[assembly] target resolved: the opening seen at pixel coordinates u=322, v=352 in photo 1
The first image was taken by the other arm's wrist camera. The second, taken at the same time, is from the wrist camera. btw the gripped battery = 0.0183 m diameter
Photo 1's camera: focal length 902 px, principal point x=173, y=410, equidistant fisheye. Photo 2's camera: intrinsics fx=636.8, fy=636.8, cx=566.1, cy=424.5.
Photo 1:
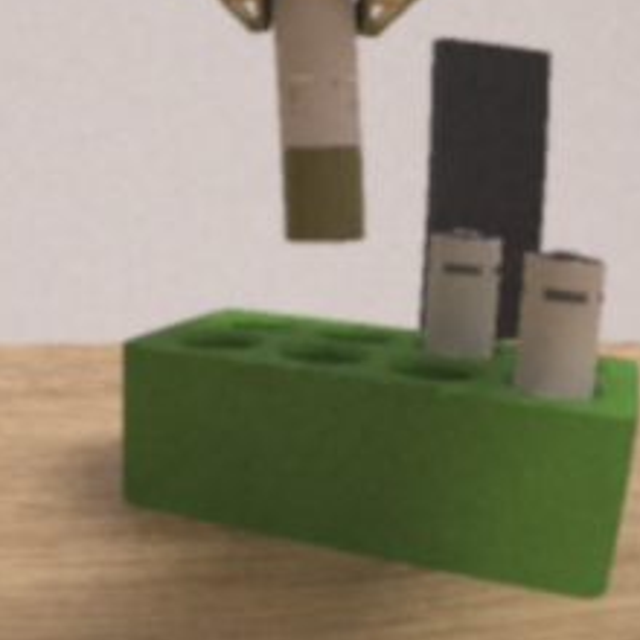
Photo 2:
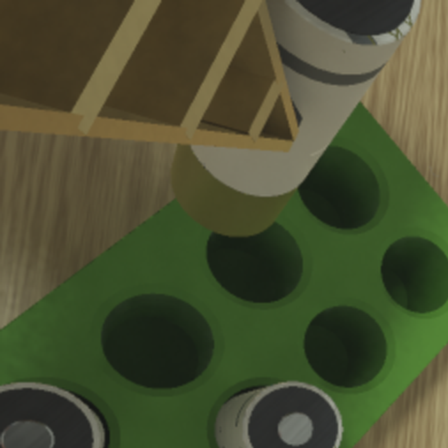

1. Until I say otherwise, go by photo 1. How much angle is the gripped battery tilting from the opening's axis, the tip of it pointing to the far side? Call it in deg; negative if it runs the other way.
0

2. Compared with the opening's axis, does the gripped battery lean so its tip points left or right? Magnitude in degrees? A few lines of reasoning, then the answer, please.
Tip at x=325, y=239
50 mm back along its center line: x=313, y=18
If it were straight, that would be at x=331, y=18
The difference has a component of 17.8 px left
At about 4.53 px/mm, that's 17.8 / 4.53 = 3.9 mm
Its top leans asin(3.9 / 50) = 4° that way, so its tip points right
Final answer: right, 4 degrees

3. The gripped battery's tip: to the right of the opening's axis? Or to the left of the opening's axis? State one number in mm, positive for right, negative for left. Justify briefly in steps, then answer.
Tip at x=325, y=239, opening at x=322, y=352
Gap along the axis ≈ 28.3 mm
Pushed straight in, it lands at x=319, y=362
Its miss has a component of 2.4 px left
Scale that way ≈ 4.23 px/mm
Offset = 2.4 / 4.23 = 0.6 mm
Final answer: -0.6

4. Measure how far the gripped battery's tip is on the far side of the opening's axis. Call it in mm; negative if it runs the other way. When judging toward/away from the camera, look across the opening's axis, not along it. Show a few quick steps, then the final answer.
Photo 1: tip at x=325, y=239, opening at x=322, y=352
Photo 2: tip at x=228, y=188, opening at x=257, y=257
Let g be the gap along the axis, d the offset away from photo 1's camera, and s the offset to the right in photo 1
s ≈ -0.6 mm
In photo 1 it looks 25.3 mm out along the axis: 0.98 g + 0.21 d = 25.3
In photo 2 it looks -10.8 mm across the axis (right is positive): 0.99 d + 0.17 s = -10.8
Solving: g = 28.1 mm, d = -10.8 mm
Final answer: -10.8
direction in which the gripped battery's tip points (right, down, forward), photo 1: [0.06, 0.96, 0.26]
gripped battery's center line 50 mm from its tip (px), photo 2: x=301, y=35
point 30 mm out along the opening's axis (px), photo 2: x=286, y=222
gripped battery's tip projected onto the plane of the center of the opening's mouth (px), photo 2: x=209, y=228

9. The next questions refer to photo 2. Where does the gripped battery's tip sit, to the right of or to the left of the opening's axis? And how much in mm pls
left, 9.7 mm
